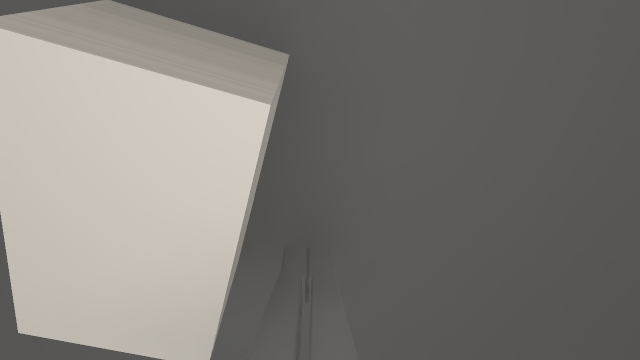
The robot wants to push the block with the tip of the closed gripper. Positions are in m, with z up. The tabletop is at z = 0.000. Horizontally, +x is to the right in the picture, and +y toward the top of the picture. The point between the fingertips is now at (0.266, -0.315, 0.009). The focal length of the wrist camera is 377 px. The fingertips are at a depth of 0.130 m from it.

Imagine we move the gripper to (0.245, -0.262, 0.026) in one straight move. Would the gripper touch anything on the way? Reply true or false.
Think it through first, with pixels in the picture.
Path of the gripper's tip: (308, 258) to (213, 135)
Height above the table: 0.009 m to 0.026 m
After 0.019 m, a finger hits the block at (227, 280).
Answer: true
